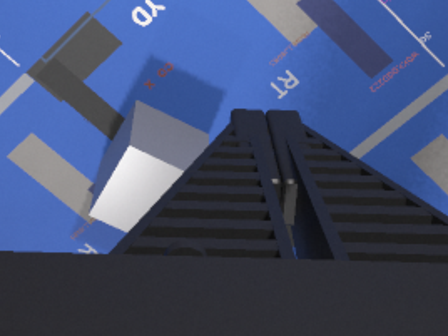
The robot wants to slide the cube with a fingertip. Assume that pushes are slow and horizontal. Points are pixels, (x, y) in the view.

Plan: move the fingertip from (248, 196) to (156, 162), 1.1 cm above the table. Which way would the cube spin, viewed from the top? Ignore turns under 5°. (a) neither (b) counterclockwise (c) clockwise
a

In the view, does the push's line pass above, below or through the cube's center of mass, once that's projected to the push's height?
Through it

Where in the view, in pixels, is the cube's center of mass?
(151, 172)

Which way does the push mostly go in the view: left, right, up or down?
left
